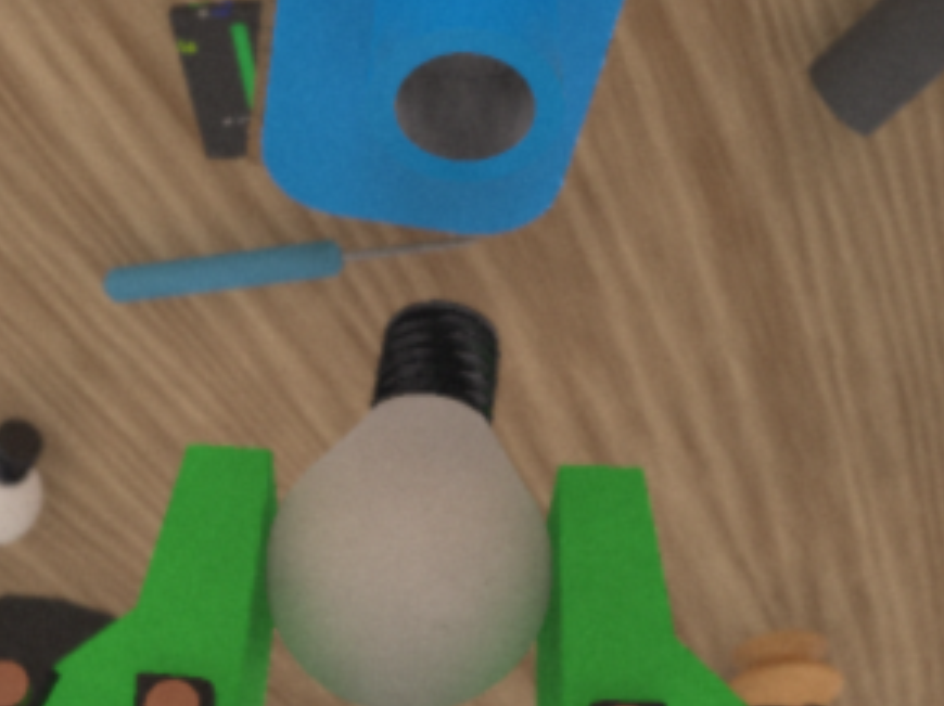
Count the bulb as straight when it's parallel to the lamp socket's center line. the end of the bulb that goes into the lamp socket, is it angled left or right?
right
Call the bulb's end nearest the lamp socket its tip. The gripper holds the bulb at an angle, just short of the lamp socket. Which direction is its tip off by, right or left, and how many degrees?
Right, 4.4 degrees
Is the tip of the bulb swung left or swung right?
It's swung right.
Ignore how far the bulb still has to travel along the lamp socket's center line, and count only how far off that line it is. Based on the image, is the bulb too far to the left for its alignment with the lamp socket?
Yes
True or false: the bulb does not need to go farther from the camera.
True
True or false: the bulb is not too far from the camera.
False
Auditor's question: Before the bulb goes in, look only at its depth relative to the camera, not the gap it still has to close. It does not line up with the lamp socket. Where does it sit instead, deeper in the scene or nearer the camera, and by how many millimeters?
Deeper in the scene, 29.1 mm
